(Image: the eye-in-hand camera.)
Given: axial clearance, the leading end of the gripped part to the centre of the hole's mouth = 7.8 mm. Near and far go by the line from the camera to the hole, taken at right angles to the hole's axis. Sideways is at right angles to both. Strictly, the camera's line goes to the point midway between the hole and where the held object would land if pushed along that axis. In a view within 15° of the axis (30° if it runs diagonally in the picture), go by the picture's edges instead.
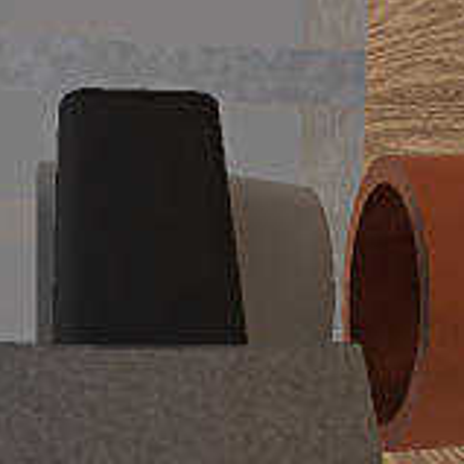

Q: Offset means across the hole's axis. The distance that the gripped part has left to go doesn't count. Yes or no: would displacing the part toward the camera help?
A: Yes
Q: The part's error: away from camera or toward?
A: Away from the camera.
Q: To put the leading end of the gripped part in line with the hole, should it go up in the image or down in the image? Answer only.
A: Down
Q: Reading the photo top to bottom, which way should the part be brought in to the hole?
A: Toward the bottom
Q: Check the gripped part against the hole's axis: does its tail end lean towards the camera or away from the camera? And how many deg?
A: 0°
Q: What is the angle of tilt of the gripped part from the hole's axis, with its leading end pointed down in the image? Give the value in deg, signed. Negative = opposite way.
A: -4
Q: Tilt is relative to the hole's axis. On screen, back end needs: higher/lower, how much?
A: Higher, 4°
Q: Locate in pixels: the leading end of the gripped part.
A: [311, 276]
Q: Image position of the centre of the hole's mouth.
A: [380, 304]
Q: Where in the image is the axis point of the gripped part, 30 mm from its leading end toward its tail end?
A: [56, 287]
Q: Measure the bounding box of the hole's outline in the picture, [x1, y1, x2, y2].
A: [348, 182, 420, 424]
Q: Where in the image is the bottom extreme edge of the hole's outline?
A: [377, 424]
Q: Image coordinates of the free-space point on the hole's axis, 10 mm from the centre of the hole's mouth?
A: [297, 305]
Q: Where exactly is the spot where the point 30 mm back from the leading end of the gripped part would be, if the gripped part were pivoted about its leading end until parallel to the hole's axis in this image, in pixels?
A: [56, 269]
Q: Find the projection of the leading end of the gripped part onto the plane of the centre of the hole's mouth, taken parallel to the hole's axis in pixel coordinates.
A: [374, 275]
